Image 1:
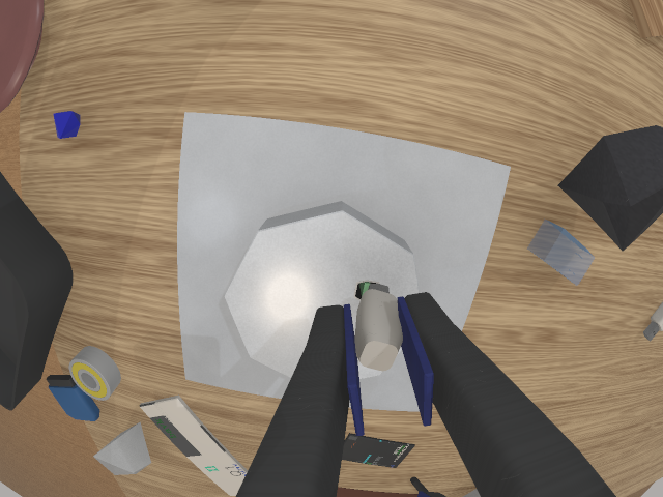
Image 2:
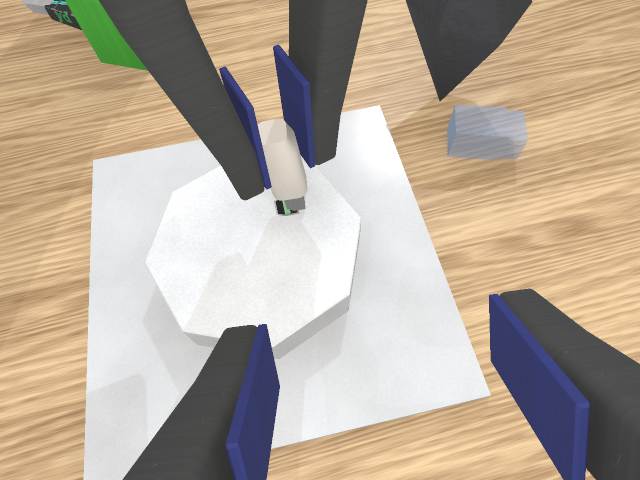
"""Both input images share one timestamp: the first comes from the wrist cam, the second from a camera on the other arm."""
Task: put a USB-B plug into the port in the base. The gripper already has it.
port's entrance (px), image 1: (366, 291)
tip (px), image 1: (376, 292)
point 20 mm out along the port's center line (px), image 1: (371, 317)
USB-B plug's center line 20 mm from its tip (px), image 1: (377, 317)
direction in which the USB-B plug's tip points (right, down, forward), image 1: [0.10, -0.31, 0.95]
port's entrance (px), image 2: (286, 205)
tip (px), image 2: (295, 202)
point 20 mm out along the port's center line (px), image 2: (280, 175)
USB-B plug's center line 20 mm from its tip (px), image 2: (285, 172)
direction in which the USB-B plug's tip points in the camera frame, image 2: [0.13, 0.45, 0.89]
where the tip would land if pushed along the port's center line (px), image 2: (295, 202)
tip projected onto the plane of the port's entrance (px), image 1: (376, 291)
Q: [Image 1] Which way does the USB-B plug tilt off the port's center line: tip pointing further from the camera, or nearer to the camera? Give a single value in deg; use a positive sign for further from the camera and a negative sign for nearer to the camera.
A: 3
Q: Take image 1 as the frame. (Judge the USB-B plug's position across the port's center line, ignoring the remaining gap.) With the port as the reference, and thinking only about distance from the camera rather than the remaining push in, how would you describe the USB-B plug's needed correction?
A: Closer to the camera
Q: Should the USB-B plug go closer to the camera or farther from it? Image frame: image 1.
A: Closer
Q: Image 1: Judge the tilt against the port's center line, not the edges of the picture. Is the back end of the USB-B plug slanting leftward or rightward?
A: It slants leftward.
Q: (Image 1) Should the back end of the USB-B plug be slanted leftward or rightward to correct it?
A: It should be slanted rightward.
